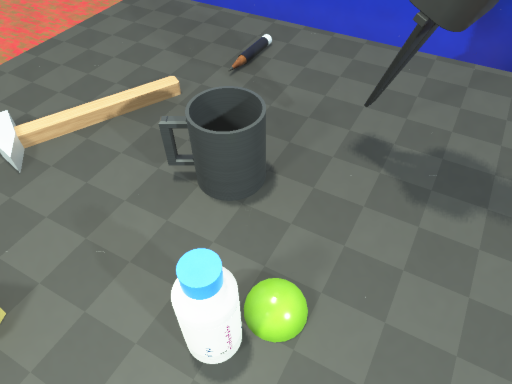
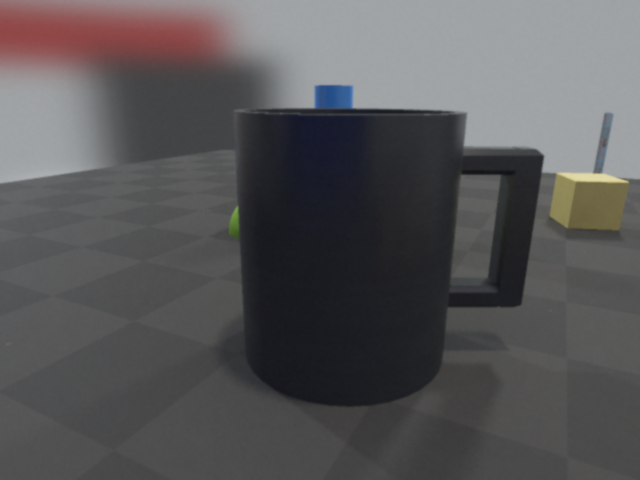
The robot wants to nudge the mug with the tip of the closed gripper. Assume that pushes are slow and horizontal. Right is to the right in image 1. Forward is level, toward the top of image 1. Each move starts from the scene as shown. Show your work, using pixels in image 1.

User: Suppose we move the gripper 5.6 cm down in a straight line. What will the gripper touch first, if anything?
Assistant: Path of the gripper's tip: [369, 103] to [359, 144]
Height above the table: 6.7 cm to 1.1 cm
Nothing is in the way.
Answer: Nothing

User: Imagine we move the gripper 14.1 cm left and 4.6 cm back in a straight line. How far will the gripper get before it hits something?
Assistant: Path of the gripper's tip: [369, 103] to [233, 132]
Height above the table: 6.7 cm to 6.7 cm
After 10.8 cm, a finger hits the mug at [265, 126].
Answer: About 10.8 cm

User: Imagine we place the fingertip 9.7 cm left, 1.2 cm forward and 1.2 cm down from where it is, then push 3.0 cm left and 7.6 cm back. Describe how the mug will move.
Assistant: Center of mass: [223, 149]
Path: [275, 107] to [247, 155]
Looking along the push, its line passes 3.4 cm left of the center of mass.
Pushing on the left turns it clockwise.
Answer: It slides, and turns clockwise by about 40° (seen from above).

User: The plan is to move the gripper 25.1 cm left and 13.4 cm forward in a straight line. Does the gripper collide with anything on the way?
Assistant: Path of the gripper's tip: [369, 103] to [153, 45]
Height above the table: 6.7 cm to 6.7 cm
Nothing is in the way.
Answer: No

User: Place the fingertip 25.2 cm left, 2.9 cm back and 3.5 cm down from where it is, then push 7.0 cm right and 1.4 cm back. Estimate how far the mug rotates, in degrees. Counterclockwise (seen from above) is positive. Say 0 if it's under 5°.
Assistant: Center of mass: [223, 149]
Path: [132, 149] to [196, 157]
Looking along the push, its line passes 1.2 cm right of the center of mass.
Pushing on the right turns it counterclockwise.
Answer: 8
